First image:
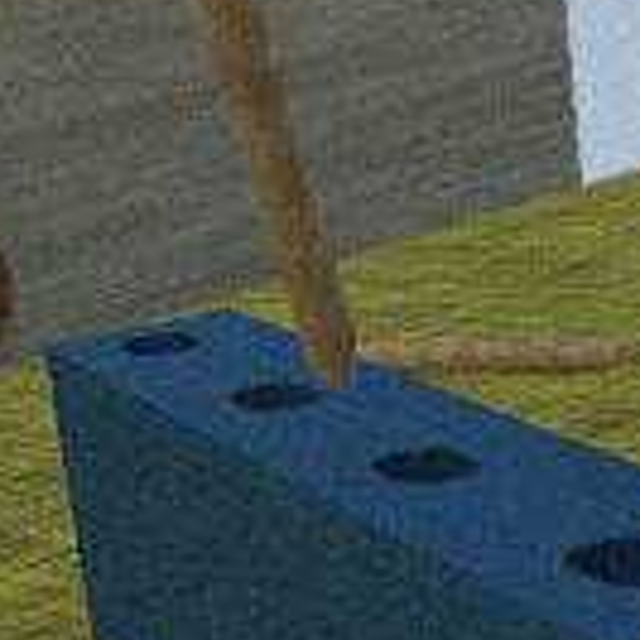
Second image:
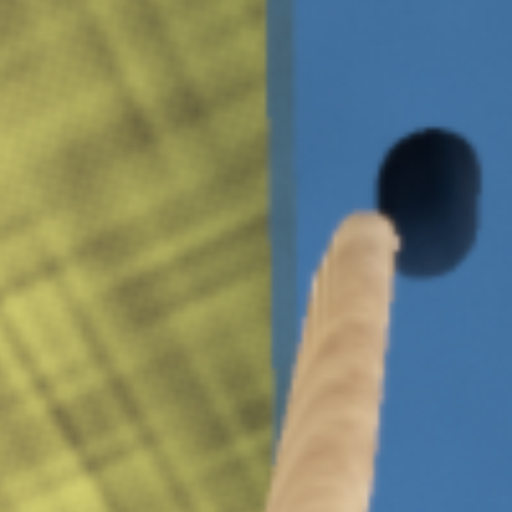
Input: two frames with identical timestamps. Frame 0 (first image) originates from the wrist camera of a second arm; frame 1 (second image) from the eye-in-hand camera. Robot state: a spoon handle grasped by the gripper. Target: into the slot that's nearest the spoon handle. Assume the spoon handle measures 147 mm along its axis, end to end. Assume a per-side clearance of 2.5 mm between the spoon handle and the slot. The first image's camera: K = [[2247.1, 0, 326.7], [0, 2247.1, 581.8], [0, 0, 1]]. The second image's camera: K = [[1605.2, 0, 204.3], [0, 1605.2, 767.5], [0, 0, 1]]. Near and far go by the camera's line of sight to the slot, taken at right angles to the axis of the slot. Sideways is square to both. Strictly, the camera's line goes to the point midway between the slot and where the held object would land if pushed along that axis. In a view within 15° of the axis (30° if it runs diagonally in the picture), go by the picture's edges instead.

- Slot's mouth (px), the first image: [425, 465]
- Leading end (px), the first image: [341, 378]
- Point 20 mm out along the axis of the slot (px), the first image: [406, 296]
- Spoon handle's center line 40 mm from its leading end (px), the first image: [236, 30]
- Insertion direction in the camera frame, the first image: [0.12, 0.94, 0.31]
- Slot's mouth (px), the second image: [427, 206]
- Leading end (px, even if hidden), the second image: [356, 250]
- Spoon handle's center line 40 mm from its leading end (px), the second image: [328, 427]
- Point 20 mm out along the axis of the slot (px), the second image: [456, 282]
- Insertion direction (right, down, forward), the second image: [-0.03, -0.64, 0.77]
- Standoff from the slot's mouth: 12 mm
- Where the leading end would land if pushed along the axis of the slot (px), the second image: [343, 205]
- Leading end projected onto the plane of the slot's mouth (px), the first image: [354, 481]
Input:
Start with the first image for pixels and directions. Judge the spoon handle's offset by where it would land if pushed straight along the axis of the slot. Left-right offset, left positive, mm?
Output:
8 mm
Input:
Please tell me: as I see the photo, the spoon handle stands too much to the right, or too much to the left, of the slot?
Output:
Too much to the left
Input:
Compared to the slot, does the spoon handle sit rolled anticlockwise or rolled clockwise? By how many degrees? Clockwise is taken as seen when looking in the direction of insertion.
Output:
Clockwise, 25°
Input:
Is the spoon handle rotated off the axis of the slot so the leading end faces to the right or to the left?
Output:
Right
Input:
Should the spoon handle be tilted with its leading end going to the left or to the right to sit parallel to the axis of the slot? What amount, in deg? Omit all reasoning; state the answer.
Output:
Left, 9°
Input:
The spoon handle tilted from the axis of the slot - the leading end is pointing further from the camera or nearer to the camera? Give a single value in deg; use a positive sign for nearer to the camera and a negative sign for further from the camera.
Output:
-1
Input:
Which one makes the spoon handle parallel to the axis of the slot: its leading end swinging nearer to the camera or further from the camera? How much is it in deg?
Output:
Nearer, 1°
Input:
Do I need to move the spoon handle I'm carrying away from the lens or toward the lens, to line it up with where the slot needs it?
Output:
I need to move it away from the lens.
